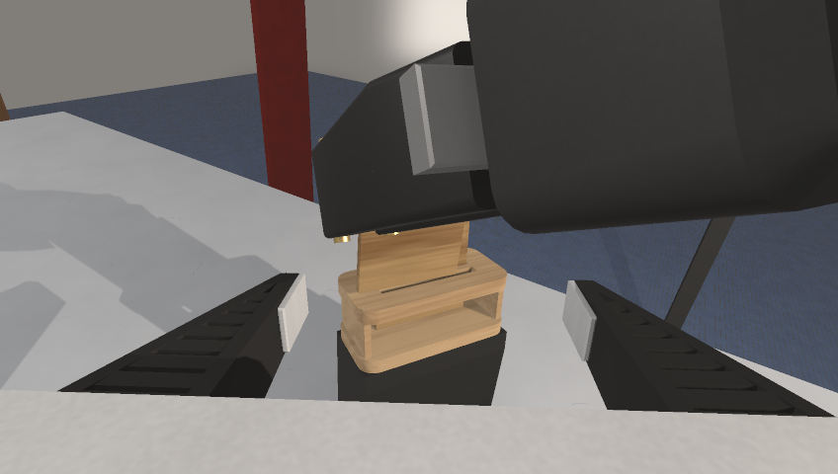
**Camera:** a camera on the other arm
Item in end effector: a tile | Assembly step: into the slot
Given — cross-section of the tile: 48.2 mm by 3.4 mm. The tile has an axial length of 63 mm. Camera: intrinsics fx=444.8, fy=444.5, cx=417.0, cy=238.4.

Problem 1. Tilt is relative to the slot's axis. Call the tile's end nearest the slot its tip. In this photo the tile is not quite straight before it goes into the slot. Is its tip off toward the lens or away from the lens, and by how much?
Away from the lens, 4°

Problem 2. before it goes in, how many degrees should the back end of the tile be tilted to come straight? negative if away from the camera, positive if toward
-4°

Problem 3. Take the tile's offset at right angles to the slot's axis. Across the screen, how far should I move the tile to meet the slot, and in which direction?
9.6 mm to the right

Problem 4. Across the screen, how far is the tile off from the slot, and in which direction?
9.6 mm to the left

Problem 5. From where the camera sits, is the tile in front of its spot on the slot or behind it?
in front

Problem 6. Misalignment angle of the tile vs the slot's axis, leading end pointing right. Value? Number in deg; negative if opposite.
-4

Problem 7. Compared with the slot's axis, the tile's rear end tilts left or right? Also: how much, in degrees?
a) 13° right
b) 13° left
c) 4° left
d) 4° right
d

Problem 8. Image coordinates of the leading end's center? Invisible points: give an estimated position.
(408, 281)

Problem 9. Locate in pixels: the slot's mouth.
(429, 279)

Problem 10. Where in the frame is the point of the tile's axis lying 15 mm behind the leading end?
(411, 252)

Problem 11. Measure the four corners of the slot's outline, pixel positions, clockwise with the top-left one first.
(377, 288), (471, 266), (477, 270), (382, 293)

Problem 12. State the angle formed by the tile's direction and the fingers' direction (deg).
59

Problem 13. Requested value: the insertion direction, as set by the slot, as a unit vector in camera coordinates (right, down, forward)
[-0.02, 0.91, 0.41]

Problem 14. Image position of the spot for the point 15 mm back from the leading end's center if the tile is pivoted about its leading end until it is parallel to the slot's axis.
(408, 251)

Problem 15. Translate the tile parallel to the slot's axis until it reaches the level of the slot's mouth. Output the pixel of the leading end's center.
(408, 283)
